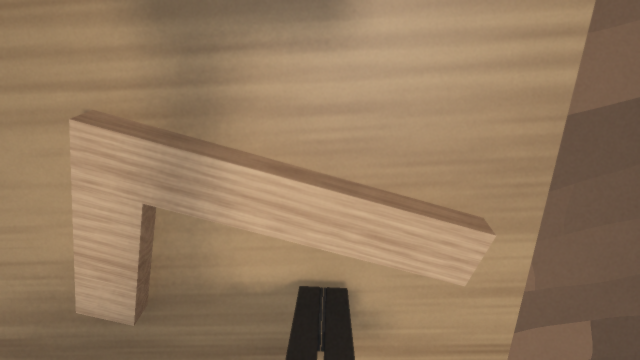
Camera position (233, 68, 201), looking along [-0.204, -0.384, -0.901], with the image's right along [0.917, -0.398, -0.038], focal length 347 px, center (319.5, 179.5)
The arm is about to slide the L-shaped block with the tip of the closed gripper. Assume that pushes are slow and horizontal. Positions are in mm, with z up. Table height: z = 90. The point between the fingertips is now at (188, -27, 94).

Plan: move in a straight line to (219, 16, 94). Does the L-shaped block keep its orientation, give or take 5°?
No.

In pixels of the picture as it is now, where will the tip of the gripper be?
(355, 185)

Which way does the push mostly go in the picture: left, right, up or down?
up

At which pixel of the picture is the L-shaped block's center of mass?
(232, 218)
